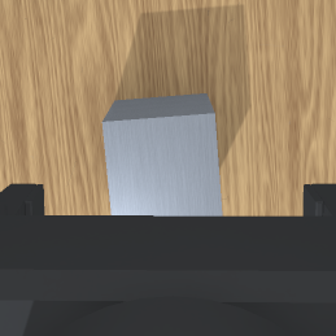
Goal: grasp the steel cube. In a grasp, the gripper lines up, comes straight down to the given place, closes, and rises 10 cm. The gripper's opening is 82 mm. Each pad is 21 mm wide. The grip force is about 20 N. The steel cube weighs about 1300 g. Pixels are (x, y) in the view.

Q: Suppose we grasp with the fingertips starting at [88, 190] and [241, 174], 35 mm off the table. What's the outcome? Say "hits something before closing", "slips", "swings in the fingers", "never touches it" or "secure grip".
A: secure grip
